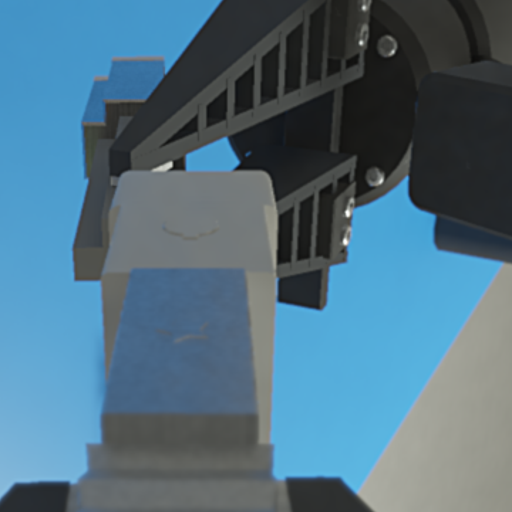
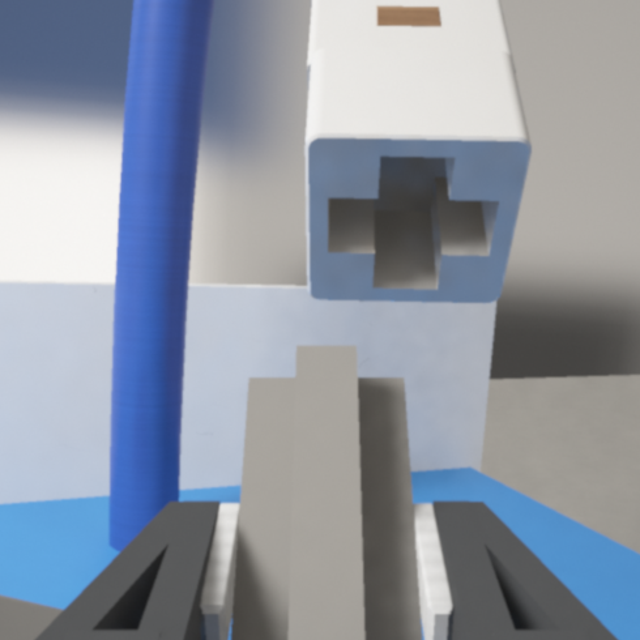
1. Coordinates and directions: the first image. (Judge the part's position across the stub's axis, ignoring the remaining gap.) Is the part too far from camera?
No
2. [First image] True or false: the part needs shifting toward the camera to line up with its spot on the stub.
False
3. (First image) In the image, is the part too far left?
No
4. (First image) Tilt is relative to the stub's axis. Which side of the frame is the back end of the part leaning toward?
Left
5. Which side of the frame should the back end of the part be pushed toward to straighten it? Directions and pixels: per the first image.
Right
